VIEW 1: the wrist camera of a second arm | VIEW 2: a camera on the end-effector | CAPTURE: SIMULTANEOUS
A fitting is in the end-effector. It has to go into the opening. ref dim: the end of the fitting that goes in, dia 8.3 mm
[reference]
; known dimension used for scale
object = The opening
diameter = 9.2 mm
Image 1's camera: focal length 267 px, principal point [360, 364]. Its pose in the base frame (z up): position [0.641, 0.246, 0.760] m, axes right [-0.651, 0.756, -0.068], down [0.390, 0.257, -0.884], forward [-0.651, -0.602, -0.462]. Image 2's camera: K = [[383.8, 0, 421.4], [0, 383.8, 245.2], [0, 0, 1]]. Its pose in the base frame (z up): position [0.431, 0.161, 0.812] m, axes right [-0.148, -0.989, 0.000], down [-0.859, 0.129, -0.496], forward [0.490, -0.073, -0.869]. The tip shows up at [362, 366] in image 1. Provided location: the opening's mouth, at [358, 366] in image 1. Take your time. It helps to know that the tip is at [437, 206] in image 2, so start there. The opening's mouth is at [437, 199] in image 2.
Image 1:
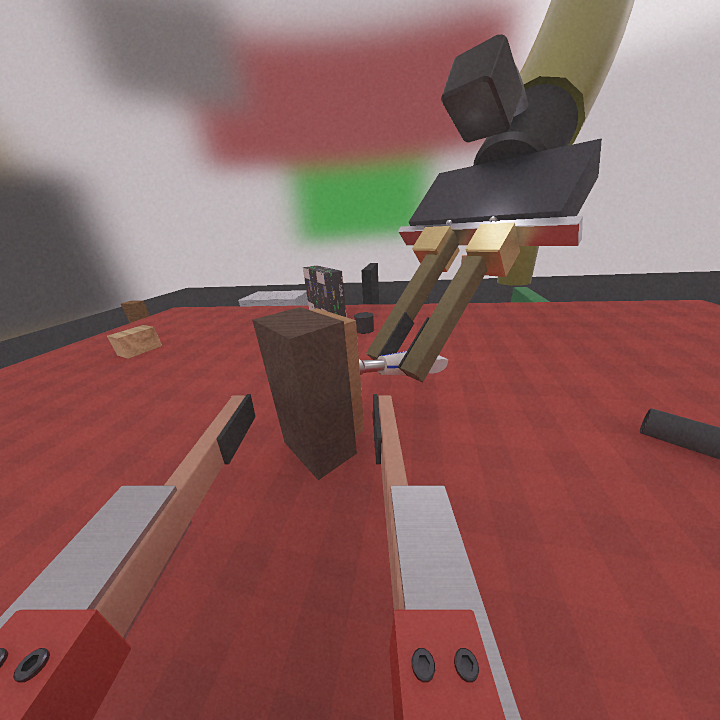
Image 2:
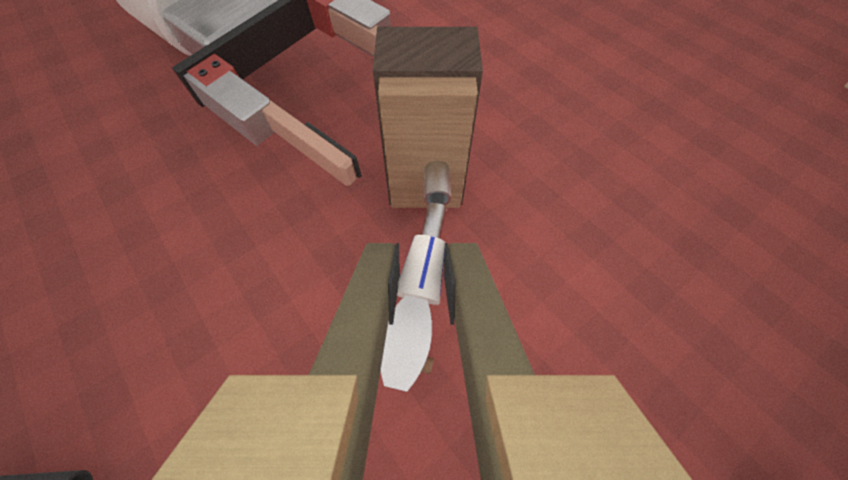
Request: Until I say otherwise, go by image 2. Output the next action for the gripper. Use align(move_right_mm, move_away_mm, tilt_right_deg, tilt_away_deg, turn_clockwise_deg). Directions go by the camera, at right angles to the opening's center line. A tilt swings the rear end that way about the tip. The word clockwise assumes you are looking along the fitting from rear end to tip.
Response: align(0.1, -1.6, 13, -13, 0)
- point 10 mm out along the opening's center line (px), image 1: [369, 361]
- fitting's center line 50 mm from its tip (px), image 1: [419, 362]
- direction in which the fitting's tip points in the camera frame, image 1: [-0.87, 0.06, -0.48]
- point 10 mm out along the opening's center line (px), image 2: [438, 218]
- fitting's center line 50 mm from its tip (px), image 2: [411, 322]
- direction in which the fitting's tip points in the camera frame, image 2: [0.22, -0.94, 0.27]
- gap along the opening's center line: 3 mm
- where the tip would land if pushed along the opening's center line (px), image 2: [437, 201]
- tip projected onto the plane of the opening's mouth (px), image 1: [358, 368]
